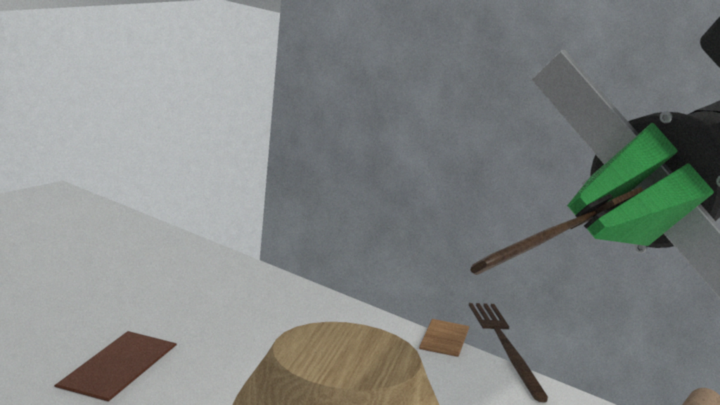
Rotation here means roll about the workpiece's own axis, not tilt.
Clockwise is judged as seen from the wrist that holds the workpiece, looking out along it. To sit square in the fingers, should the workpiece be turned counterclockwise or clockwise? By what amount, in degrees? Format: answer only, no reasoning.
Clockwise, 10 degrees

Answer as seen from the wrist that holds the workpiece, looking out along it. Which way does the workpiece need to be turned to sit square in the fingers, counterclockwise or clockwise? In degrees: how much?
Clockwise, 10 degrees

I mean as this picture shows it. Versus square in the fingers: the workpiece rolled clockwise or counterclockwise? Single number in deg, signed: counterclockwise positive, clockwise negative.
-10
